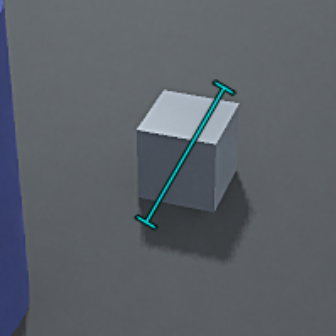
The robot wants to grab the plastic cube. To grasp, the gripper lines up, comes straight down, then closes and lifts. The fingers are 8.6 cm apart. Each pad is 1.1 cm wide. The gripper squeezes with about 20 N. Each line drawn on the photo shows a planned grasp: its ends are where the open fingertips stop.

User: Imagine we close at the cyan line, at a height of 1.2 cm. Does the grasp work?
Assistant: Yes.
